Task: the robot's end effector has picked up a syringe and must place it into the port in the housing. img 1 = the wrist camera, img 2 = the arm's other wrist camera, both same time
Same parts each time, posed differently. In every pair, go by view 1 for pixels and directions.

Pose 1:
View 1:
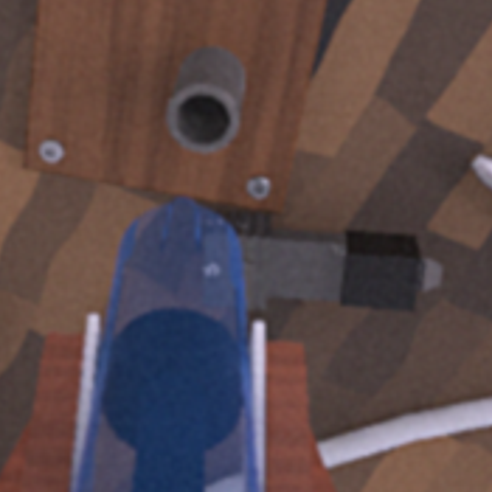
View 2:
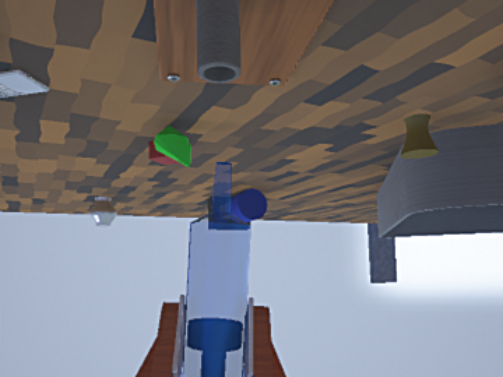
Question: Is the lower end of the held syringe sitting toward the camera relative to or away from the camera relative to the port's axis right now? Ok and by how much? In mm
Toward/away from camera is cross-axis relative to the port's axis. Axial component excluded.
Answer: away, 3.8 mm

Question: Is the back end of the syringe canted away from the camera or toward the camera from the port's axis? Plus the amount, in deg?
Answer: toward, 4°

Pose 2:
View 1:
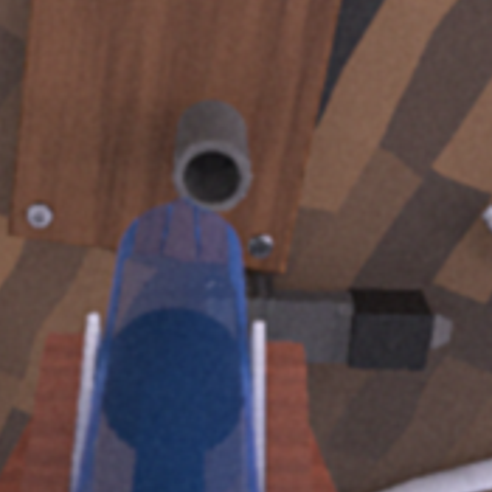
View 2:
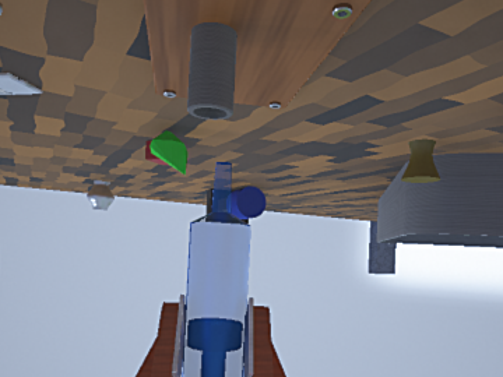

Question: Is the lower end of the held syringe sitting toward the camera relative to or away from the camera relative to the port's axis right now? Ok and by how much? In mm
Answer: toward, 0.1 mm

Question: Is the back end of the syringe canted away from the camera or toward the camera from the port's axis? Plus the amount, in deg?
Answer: 0°

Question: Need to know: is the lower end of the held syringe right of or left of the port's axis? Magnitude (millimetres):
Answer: left, 4.3 mm

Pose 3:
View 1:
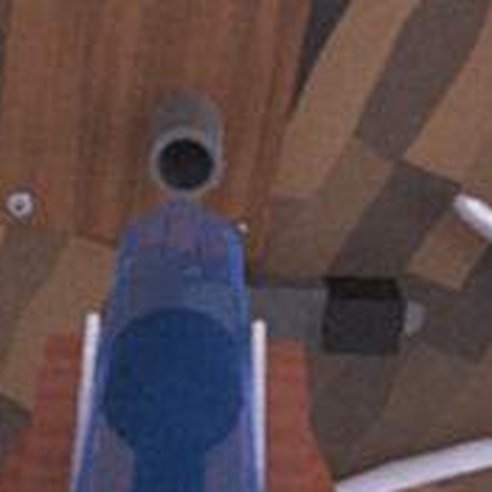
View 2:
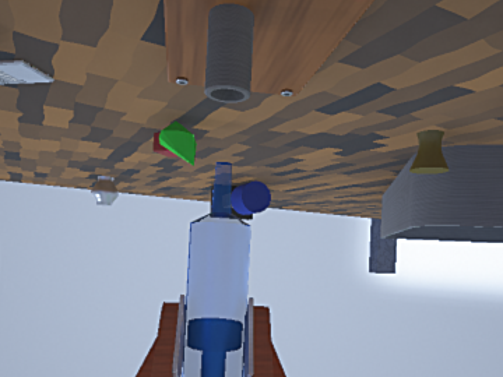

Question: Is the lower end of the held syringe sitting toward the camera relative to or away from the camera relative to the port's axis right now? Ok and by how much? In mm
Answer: 0.0 mm

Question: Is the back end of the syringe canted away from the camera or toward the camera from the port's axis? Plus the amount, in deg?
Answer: 0°

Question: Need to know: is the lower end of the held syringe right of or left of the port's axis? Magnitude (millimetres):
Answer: 0.0 mm
